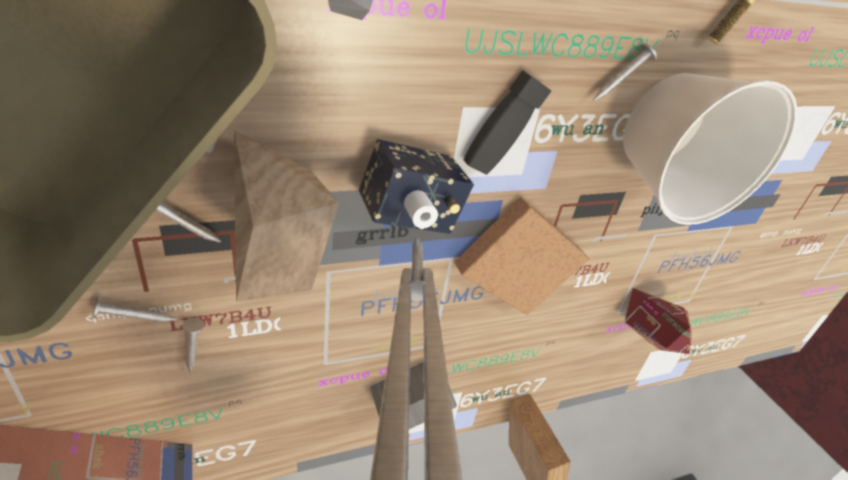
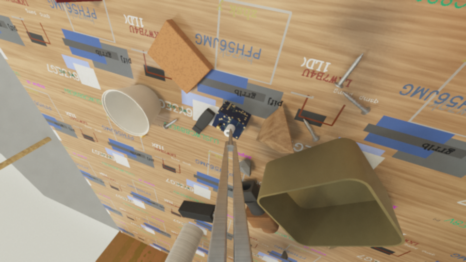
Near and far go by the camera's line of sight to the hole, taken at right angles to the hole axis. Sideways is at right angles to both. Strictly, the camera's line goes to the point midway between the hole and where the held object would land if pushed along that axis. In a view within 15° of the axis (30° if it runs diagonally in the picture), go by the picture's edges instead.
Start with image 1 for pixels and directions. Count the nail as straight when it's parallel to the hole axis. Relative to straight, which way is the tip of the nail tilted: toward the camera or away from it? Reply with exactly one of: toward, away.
away
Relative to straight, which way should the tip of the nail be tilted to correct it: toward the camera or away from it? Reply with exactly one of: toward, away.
toward
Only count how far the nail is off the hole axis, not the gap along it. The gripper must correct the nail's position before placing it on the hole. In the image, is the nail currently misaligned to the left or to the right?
To the left
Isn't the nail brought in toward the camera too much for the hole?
No
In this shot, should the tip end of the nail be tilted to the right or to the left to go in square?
It should be tilted to the left.
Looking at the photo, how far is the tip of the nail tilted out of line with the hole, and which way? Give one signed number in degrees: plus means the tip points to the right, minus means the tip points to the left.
17°
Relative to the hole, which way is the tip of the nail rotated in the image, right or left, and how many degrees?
Right, 17 degrees
